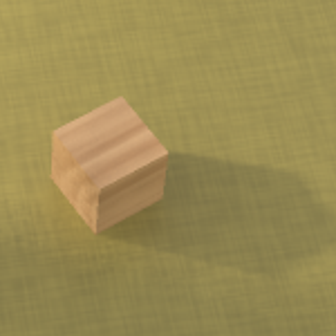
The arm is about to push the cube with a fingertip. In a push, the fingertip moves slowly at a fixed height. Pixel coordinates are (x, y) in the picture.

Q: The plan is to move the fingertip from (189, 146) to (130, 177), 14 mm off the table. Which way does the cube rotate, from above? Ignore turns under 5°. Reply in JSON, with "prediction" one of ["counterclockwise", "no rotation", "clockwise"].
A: {"prediction": "clockwise"}
